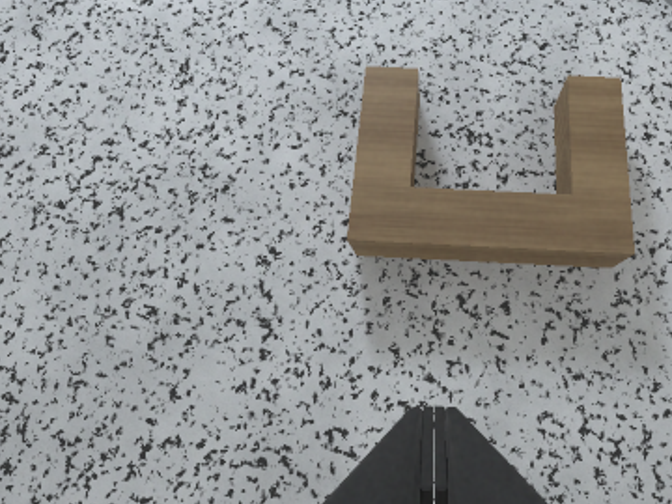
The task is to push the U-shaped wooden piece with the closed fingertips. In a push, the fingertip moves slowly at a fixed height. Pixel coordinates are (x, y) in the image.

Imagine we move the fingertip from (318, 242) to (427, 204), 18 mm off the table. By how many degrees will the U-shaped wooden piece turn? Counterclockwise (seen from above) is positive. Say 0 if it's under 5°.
0
